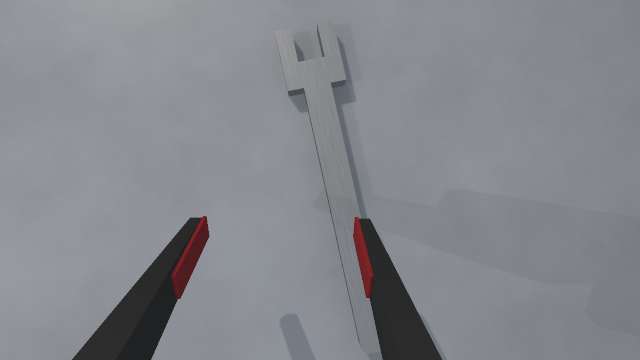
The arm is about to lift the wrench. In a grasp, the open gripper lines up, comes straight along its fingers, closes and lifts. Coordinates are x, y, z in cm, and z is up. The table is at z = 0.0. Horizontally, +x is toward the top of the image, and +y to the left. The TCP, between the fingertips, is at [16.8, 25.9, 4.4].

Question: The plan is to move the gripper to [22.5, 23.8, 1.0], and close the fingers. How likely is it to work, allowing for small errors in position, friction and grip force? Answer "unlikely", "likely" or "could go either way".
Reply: could go either way
